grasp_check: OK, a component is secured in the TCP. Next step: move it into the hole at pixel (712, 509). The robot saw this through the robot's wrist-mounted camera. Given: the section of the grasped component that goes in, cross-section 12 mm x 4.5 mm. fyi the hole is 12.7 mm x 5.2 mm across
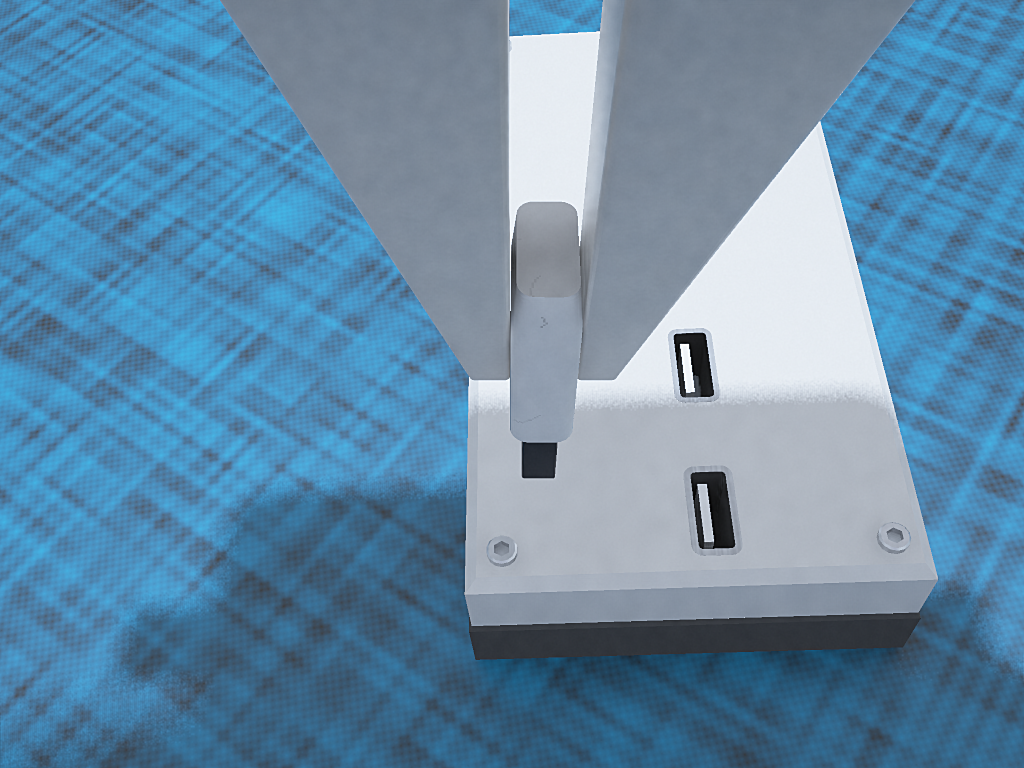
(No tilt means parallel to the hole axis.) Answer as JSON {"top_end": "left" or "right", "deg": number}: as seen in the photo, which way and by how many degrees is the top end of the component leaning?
{"top_end": "right", "deg": 4}

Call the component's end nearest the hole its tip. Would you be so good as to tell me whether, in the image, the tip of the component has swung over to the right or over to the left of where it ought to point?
It has swung 4° over to the left.

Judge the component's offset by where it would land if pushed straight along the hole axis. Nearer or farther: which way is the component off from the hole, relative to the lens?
Farther

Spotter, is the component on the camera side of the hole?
No

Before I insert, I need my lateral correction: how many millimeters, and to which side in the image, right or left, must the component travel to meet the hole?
25 mm, right
